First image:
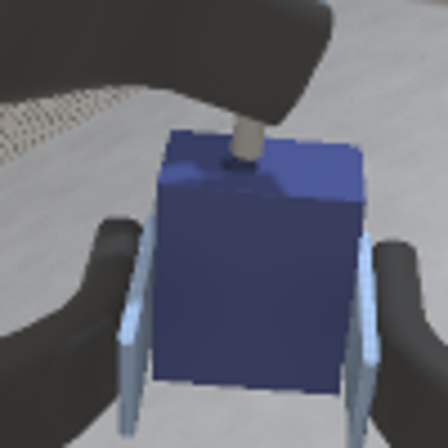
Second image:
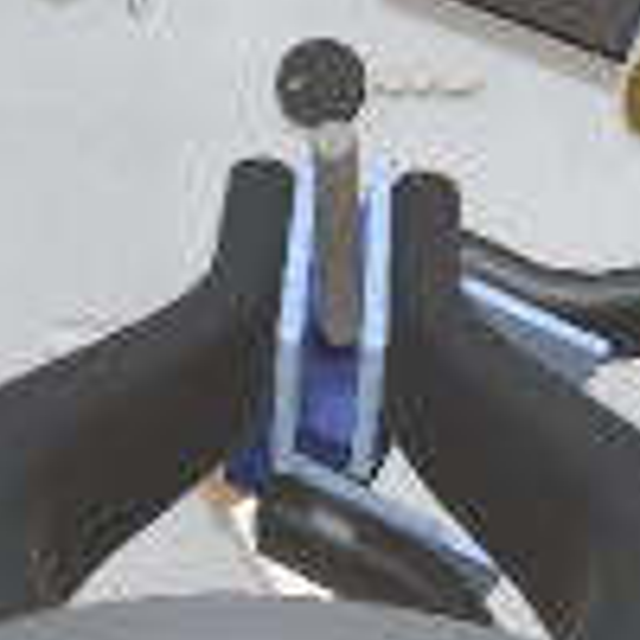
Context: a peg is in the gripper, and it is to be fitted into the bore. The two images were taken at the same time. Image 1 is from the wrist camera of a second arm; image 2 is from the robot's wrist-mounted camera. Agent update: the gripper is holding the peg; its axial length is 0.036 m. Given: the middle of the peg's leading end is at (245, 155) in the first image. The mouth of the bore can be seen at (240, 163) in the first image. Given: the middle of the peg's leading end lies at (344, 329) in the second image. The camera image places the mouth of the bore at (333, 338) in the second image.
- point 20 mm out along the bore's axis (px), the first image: (250, 31)
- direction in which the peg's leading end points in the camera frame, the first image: [-0.14, 0.94, 0.30]
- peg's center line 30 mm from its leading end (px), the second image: (335, 173)
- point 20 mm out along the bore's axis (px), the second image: (340, 256)
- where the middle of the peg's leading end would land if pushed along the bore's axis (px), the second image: (343, 336)
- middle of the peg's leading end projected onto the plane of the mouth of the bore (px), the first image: (245, 166)
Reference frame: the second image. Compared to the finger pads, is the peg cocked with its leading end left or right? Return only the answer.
right
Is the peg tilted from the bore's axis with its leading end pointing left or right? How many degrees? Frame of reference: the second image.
right, 4°
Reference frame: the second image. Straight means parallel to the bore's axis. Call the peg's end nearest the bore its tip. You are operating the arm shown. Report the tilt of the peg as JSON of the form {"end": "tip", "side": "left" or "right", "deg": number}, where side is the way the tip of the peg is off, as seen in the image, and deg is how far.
{"end": "tip", "side": "right", "deg": 4}
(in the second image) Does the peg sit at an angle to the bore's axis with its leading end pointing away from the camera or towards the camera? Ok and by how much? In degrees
towards, 5°
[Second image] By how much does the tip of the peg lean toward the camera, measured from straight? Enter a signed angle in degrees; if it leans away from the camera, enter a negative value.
5°
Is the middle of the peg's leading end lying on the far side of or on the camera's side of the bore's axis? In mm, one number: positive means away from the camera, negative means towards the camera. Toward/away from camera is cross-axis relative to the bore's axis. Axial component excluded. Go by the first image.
-1
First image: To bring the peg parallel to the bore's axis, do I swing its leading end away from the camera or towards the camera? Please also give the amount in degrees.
Unclear from this view: somewhere between 6° towards and 32° away. I'd look again from closer, or from another side.
